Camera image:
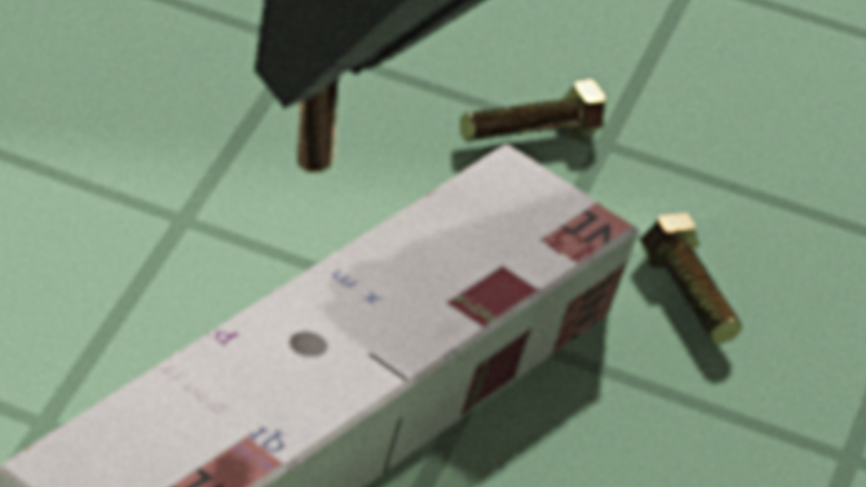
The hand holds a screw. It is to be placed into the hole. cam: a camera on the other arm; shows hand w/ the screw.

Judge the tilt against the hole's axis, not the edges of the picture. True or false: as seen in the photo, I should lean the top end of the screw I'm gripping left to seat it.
False
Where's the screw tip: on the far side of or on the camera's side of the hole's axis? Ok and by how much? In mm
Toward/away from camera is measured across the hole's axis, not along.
Far side, 4.5 mm
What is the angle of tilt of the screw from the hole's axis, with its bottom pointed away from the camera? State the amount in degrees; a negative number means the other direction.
9
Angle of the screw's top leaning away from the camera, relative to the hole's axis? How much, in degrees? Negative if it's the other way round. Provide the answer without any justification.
-9
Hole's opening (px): x=308, y=344
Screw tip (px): x=314, y=161
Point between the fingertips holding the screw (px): x=319, y=70
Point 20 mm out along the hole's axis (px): x=343, y=202
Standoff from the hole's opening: 21.0 mm
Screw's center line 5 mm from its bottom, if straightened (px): x=323, y=123
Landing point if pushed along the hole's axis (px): x=279, y=310
